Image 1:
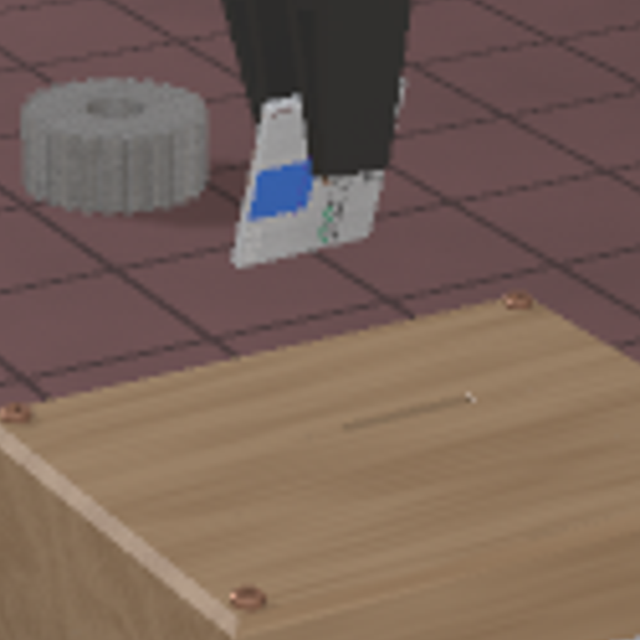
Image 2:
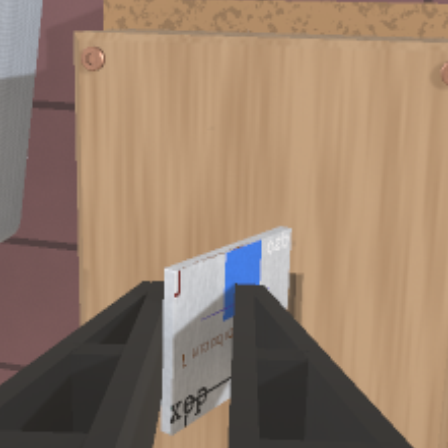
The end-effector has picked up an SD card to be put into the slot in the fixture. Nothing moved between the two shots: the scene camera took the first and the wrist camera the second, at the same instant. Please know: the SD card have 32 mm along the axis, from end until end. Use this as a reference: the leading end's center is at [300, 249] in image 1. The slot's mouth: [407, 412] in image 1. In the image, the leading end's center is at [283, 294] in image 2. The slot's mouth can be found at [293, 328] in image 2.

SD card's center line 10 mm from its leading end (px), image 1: [311, 201]
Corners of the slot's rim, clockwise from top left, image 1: [337, 424], [465, 393], [475, 400], [347, 430]
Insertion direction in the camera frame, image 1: [-0.03, 0.92, 0.38]
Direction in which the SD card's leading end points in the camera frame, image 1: [-0.20, 0.73, 0.65]
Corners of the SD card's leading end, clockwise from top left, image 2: [281, 225], [292, 228], [284, 361], [274, 358]
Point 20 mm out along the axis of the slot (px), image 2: [278, 369]
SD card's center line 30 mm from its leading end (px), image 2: [176, 349]
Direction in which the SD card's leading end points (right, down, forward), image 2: [0.56, -0.14, 0.82]
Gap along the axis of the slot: 31.5 mm
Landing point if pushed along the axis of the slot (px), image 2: [306, 242]
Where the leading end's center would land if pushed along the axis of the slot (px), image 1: [297, 432]
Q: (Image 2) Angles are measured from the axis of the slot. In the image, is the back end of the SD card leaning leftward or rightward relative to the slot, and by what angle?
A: Leftward, 21°
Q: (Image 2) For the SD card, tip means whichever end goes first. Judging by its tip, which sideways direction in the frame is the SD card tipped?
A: Right
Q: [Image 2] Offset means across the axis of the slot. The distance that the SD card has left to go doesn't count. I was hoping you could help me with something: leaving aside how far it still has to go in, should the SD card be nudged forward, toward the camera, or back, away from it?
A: back
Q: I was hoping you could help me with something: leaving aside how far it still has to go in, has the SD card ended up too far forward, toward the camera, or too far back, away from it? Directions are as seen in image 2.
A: forward
